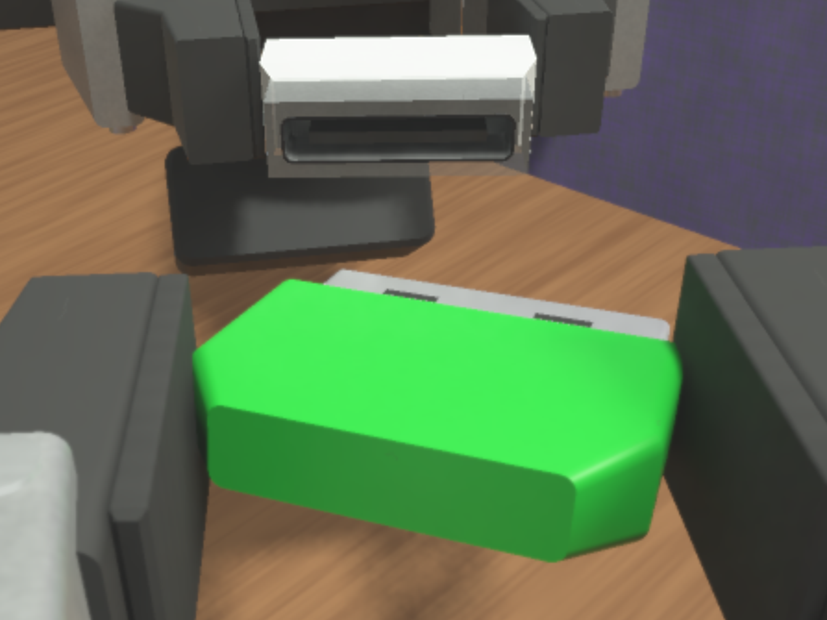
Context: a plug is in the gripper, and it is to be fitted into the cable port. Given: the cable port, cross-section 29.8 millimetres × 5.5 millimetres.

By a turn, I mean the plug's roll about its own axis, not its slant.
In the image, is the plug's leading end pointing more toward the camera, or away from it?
away
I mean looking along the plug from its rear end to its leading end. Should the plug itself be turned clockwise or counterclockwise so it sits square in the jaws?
counterclockwise
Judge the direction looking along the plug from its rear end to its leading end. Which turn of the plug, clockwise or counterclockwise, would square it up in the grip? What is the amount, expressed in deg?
counterclockwise, 4.1 degrees
